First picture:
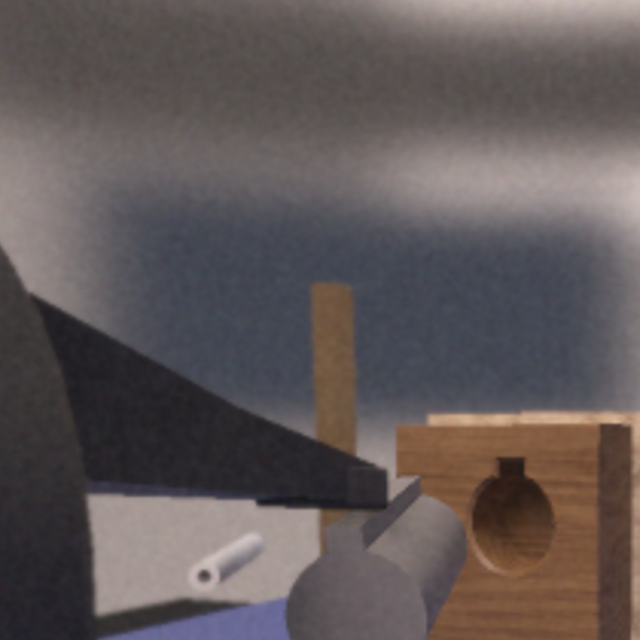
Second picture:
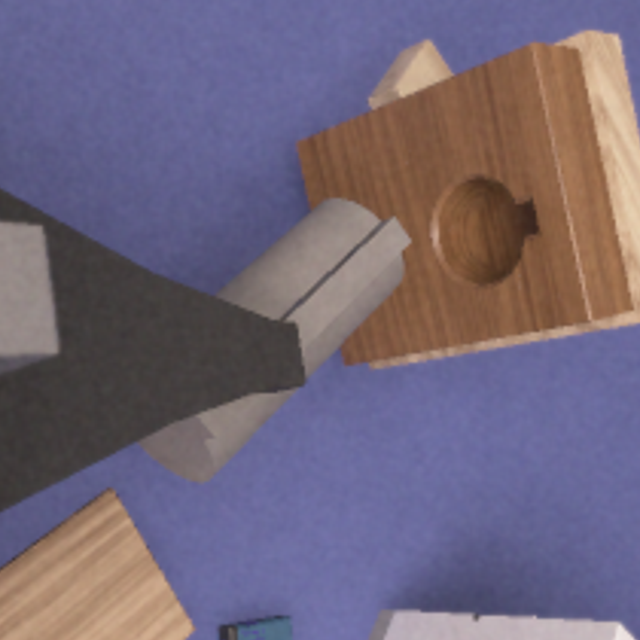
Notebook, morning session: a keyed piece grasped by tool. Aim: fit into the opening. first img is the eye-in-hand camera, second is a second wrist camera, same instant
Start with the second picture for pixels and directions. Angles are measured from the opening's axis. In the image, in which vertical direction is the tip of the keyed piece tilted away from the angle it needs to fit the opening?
Up
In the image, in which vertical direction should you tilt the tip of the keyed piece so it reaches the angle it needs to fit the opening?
Down
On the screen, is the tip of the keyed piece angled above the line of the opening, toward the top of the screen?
Yes
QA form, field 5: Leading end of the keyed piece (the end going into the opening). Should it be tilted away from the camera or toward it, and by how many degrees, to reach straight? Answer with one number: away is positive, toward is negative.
2.8°
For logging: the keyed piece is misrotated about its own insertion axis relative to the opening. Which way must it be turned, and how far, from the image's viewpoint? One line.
clockwise 4.1 degrees
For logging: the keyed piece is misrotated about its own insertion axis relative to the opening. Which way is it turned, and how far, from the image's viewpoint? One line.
counterclockwise 4.1 degrees
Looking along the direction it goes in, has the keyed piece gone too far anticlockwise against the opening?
Yes
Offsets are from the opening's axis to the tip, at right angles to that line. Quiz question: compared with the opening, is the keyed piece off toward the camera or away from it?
Away from it
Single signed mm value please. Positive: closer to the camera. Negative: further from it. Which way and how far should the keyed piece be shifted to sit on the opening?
1.3
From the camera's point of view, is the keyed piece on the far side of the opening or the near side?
The far side
